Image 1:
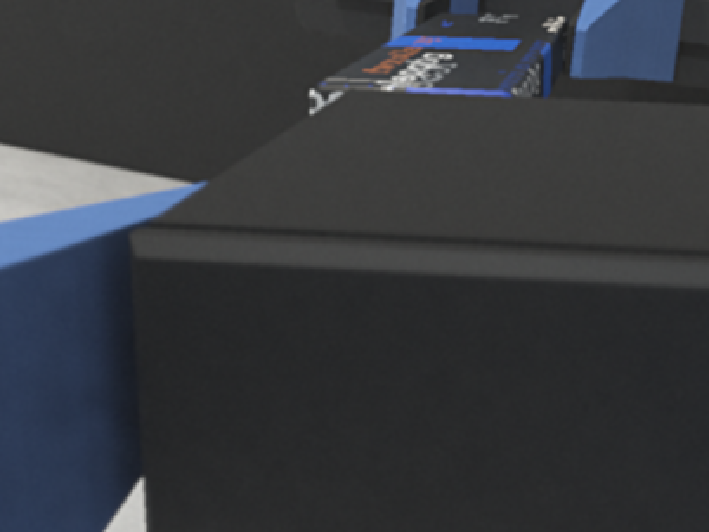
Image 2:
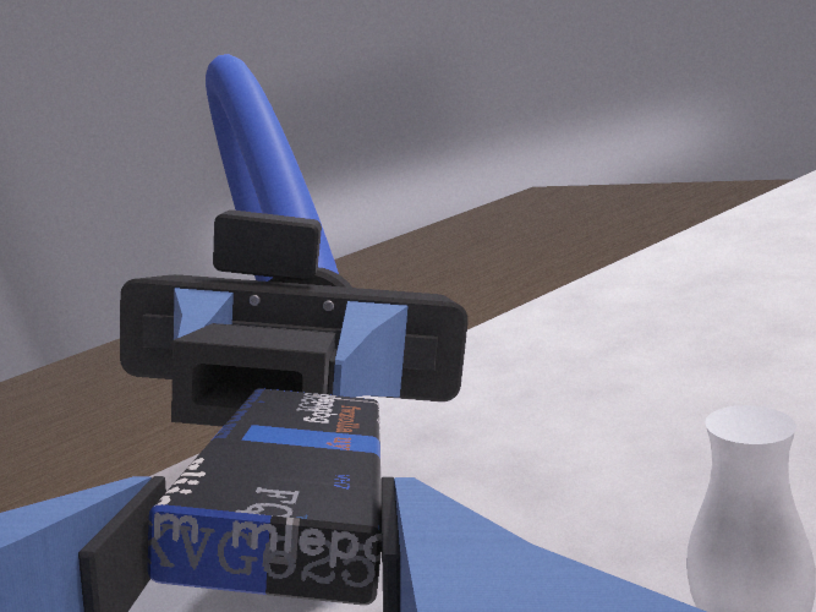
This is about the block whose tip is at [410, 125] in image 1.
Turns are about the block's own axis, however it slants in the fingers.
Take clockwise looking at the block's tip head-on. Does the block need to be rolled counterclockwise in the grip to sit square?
no
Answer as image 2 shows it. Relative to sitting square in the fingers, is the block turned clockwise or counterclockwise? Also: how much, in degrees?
6 degrees clockwise
